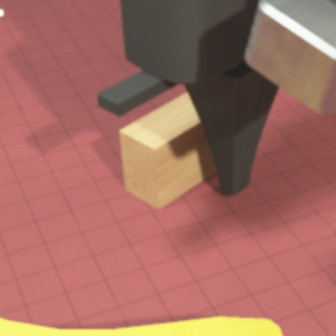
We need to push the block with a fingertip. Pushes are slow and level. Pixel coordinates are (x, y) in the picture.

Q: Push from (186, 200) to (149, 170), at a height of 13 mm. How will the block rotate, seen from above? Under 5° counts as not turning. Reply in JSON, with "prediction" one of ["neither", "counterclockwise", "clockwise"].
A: {"prediction": "clockwise"}
